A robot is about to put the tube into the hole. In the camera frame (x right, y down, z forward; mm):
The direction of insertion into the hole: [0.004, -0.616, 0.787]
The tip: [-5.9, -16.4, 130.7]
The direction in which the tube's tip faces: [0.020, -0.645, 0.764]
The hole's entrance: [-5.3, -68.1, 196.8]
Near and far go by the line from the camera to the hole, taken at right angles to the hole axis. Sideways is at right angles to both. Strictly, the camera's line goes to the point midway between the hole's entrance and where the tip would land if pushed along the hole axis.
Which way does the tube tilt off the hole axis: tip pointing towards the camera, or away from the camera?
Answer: towards

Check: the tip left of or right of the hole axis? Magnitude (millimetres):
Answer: 0 mm

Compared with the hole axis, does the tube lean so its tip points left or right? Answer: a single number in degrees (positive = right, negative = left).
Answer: 1
